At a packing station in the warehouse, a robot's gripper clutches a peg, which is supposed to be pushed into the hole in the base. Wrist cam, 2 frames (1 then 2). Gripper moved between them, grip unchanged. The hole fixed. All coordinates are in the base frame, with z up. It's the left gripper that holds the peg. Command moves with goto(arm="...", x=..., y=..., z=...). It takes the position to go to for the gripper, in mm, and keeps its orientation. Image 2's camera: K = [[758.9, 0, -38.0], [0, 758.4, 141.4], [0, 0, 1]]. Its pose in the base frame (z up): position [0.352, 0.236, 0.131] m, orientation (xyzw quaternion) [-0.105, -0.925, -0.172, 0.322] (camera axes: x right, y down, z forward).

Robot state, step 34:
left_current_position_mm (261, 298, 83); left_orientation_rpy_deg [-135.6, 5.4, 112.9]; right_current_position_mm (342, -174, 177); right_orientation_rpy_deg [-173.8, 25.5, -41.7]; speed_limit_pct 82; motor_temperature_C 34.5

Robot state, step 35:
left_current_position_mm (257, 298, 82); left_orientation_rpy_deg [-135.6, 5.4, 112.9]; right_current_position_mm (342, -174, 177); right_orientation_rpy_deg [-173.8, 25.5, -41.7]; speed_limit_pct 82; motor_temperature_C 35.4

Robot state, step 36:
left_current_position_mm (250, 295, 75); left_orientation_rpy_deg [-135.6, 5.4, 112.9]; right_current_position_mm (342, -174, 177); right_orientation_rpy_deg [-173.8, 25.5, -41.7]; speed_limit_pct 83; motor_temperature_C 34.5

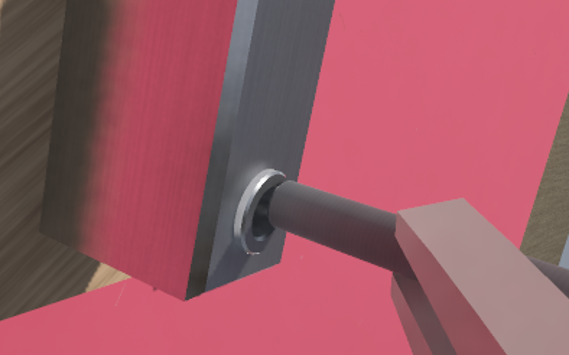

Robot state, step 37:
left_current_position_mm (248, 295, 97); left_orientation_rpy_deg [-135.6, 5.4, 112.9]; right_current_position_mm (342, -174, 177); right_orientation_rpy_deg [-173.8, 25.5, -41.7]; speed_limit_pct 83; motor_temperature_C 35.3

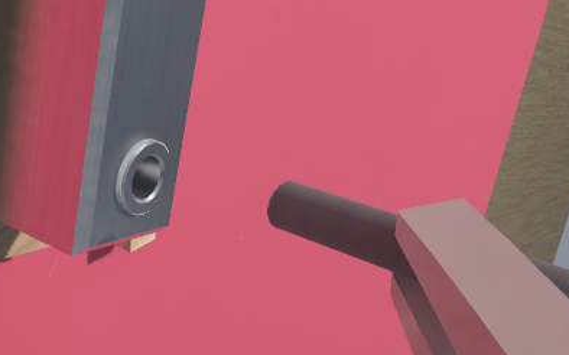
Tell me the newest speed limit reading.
83%
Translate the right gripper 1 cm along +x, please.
goto(arm="right", x=352, y=-174, z=177)
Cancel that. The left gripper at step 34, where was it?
(261, 298, 83)
